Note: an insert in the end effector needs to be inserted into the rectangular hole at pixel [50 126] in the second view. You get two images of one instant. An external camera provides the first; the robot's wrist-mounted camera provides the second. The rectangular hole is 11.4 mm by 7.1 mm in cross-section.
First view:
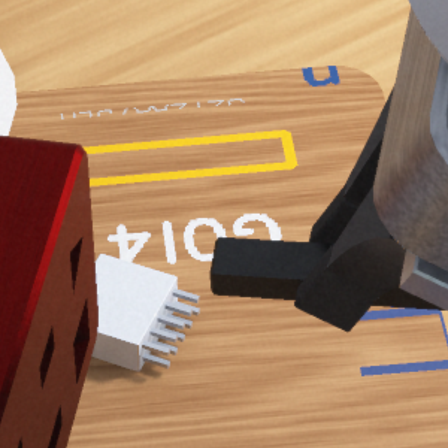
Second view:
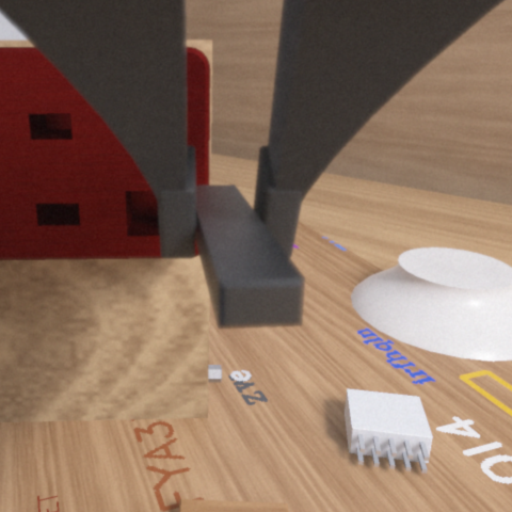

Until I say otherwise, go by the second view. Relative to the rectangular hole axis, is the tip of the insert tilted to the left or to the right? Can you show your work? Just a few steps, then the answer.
Tip at (211, 198)
50 mm back along its center line: (246, 271)
If it were straight, that would be at (233, 286)
The difference has a component of 12.1 px to the right
At about 6.72 px/mm, that's 12.1 / 6.72 = 1.8 mm
Its rear end leans asin(1.8 / 50) = 2° that way, so its tip points to the left
Answer: Left
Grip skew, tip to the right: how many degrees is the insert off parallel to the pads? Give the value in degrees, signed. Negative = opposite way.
-4
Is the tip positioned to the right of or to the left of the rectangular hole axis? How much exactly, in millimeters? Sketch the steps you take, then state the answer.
Tip at (211, 198), rectangular hole at (50, 126)
Gap along the axis ≈ 26.0 mm
Pushed straight in, it lands at (205, 174)
Its miss has a component of 152.7 px to the right
Scale that way ≈ 3.62 px/mm
Offset = 152.7 / 3.62 = 42.2 mm
Answer: Right, 42.2 mm
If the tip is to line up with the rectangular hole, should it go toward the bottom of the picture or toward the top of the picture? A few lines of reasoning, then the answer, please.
Tip at (211, 198), rectangular hole at (50, 126)
Gap along the axis ≈ 26.0 mm
Pushed straight in, it lands at (205, 174)
Its miss has a component of 48.3 px toward the bottom of the picture
Scale that way ≈ 3.59 px/mm
Offset = 48.3 / 3.59 = 13.5 mm
Answer: Up
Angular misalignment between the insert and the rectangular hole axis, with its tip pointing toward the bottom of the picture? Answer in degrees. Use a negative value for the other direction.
3
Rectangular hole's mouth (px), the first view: (47, 357)
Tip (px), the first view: (213, 265)
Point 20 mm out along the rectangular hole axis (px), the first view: (146, 370)
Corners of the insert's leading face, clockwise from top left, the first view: (215, 241), (216, 257), (211, 290), (209, 273)
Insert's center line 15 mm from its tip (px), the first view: (283, 270)
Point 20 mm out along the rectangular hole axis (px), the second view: (32, 138)
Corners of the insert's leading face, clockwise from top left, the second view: (191, 187), (231, 187), (231, 208), (191, 209)
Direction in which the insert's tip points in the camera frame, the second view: [-0.07, -0.28, 0.96]
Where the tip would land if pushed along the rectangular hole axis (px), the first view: (94, 250)
